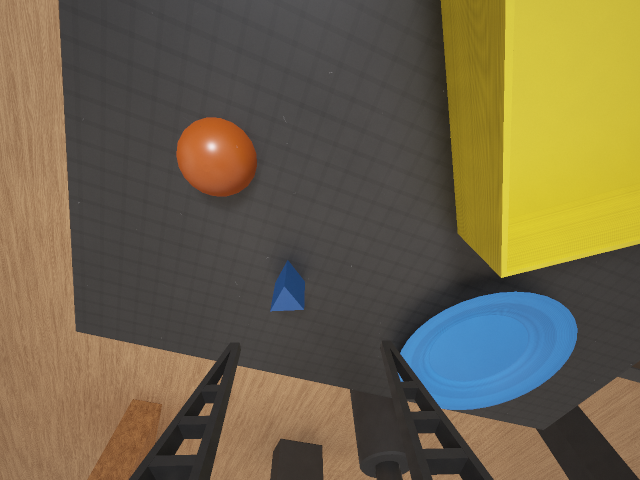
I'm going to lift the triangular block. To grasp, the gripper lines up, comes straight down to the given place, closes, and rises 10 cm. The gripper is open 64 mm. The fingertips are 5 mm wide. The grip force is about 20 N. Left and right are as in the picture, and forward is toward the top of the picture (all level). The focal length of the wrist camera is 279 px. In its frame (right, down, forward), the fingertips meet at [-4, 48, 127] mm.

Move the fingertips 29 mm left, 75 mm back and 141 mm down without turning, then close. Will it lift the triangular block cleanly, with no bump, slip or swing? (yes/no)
yes
